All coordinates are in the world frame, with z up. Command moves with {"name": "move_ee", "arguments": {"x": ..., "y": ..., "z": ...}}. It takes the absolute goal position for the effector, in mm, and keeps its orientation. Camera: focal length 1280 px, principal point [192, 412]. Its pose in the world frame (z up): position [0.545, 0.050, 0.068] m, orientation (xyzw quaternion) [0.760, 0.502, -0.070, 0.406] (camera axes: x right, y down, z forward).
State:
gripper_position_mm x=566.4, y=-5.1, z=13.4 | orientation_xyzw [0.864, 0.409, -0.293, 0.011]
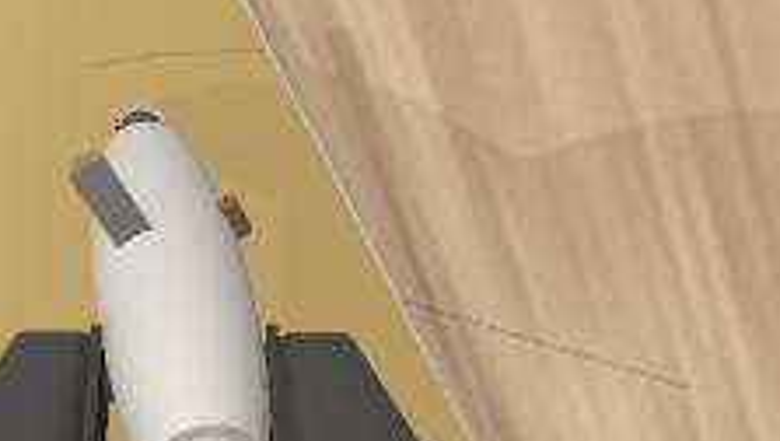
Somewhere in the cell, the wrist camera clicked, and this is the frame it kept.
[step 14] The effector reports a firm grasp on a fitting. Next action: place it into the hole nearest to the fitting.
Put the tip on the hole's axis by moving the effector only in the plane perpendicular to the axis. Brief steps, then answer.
Now at x=566.4, y=-5.1, z=13.4
Move by x=0.0, y=-0.1, z=0.1
x: 566.4 + 0.0 = 566.4
y: -5.1 - 0.1 = -5.2
z: 13.4 + 0.1 = 13.5
=> {"name": "move_ee", "arguments": {"x": 566.4, "y": -5.2, "z": 13.5}}
